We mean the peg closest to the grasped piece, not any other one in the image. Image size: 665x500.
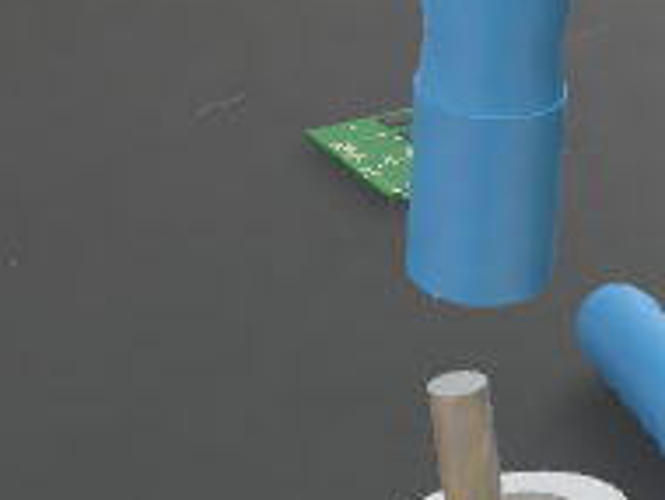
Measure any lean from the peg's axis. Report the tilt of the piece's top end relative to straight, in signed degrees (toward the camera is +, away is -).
+9°

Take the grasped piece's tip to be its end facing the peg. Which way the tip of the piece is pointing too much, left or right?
It points too much to the left.

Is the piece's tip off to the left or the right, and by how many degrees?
The left, 10°

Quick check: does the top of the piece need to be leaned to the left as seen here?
Yes.

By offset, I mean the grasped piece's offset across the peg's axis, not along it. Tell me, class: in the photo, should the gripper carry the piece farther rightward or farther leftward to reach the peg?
It should carry it farther leftward.

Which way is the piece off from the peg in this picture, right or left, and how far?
Right, 4.1 mm

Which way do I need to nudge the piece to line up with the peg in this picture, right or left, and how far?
Left, 4.1 mm
